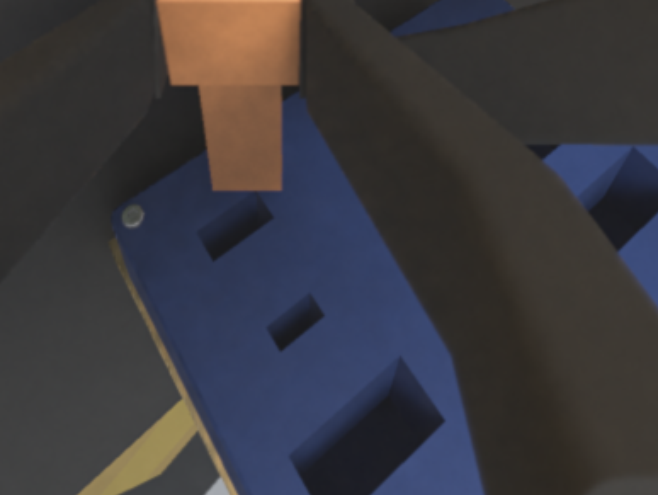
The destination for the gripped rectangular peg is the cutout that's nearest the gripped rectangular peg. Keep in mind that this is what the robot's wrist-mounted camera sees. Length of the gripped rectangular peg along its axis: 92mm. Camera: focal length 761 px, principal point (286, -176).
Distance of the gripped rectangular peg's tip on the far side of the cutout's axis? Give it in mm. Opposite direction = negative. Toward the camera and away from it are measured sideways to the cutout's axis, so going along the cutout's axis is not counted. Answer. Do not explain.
+6.3

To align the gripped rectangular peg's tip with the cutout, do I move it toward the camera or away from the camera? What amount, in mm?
toward, 6.3 mm

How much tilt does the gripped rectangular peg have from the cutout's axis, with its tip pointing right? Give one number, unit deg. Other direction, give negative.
0

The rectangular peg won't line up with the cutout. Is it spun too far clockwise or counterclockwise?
It's spun 35° too far clockwise.
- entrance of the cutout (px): (235, 224)
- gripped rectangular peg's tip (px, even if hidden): (248, 177)
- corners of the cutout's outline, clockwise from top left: (195, 231), (256, 190), (274, 217), (213, 262)
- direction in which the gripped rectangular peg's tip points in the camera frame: [0.00, 0.77, 0.64]
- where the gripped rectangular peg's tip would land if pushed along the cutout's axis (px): (249, 198)
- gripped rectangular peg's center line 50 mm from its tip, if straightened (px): (240, 71)
